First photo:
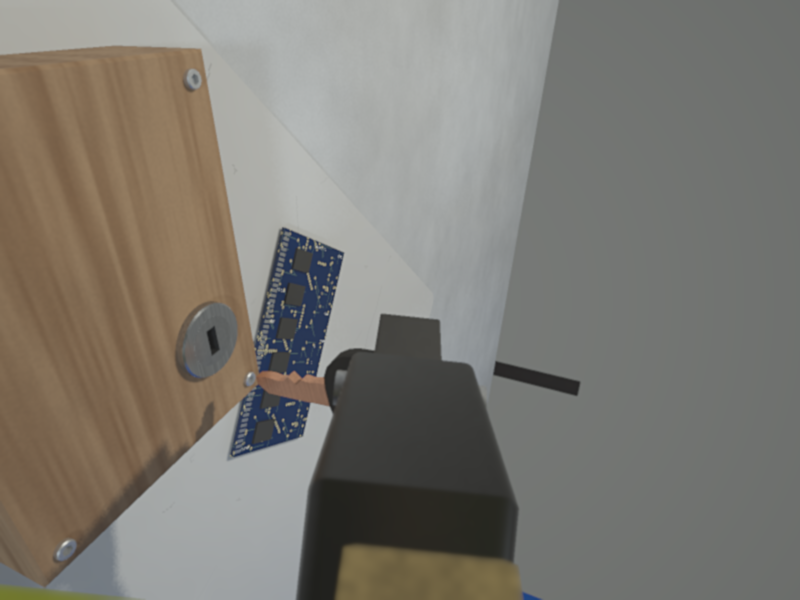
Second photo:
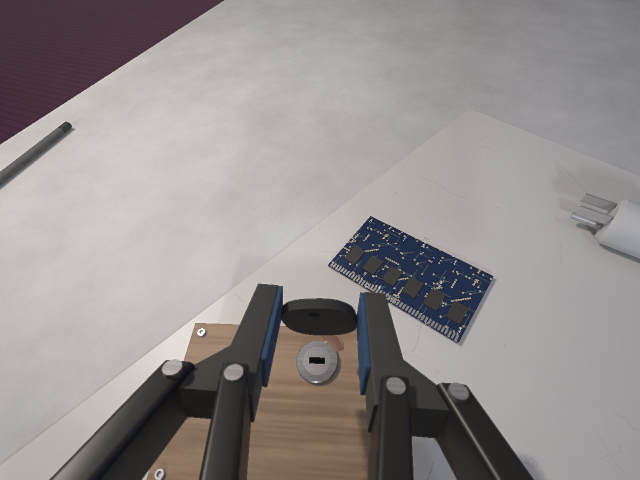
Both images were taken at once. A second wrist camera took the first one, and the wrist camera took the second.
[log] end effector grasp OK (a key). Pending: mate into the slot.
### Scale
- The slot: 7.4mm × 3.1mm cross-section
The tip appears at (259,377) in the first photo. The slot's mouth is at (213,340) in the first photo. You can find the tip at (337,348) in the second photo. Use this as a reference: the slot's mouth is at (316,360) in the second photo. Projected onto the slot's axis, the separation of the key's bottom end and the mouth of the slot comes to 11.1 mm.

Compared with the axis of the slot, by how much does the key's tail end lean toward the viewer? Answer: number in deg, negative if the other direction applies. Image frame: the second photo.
+2
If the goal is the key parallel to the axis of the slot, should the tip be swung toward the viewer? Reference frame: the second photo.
yes
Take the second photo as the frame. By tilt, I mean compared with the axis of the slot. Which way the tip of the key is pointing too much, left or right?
It points too much to the right.
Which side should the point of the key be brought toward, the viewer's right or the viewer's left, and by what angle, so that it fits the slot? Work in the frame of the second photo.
The viewer's left, 9°
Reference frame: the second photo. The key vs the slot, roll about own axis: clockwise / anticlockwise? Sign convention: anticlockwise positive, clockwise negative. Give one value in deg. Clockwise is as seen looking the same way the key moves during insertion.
0
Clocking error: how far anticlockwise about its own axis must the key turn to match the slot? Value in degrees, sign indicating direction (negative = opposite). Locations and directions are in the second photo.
0
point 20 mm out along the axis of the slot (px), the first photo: (280,359)
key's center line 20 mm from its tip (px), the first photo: (323,390)
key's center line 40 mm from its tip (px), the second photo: (316,312)
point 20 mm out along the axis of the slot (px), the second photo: (313,344)
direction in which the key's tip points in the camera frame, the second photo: [0.22, 0.56, 0.80]
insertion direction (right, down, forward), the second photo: [0.07, 0.61, 0.79]
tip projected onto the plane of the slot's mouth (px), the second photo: (338,357)
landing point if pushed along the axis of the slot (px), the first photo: (225,367)
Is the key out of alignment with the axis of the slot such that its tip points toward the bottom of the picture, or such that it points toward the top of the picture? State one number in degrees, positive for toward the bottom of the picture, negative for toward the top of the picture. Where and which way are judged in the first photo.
+4
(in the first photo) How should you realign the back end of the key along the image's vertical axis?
Tilt it down
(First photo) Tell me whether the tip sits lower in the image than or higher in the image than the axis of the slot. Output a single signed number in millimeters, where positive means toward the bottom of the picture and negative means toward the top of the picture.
+5.5
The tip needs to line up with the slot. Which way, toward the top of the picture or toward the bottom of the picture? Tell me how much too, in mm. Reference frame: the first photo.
up, 5.5 mm
